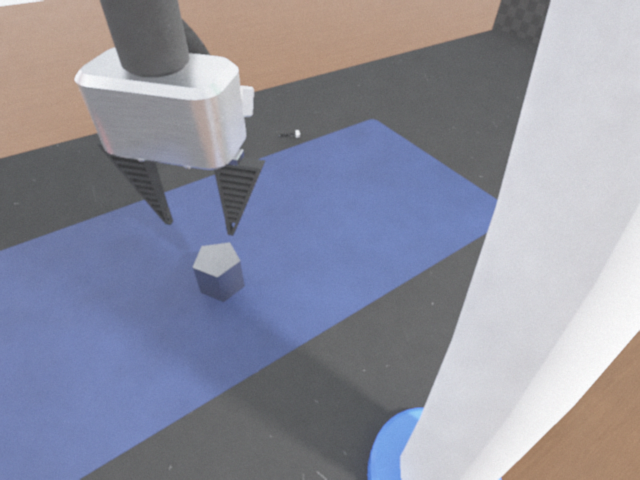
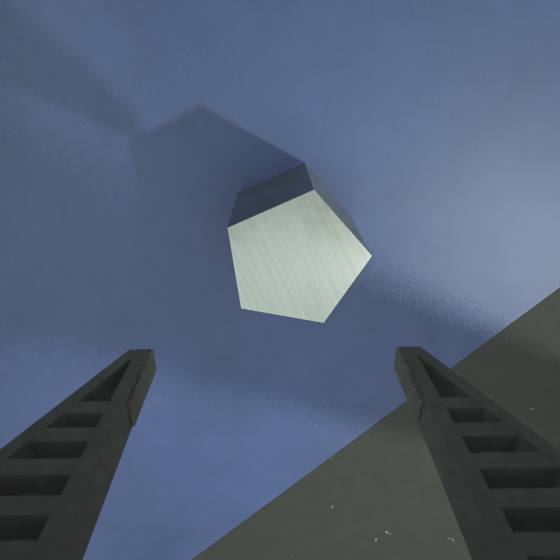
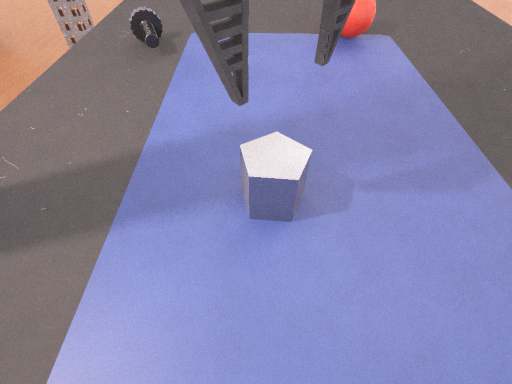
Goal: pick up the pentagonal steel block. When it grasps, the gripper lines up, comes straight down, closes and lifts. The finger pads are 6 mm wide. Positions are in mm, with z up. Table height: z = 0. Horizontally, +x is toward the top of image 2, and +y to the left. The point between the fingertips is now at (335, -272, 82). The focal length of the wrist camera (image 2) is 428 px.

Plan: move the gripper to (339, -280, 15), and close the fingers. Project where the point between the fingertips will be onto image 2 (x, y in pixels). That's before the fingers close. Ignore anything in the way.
(299, 234)

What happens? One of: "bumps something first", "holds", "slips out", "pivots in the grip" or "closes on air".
holds
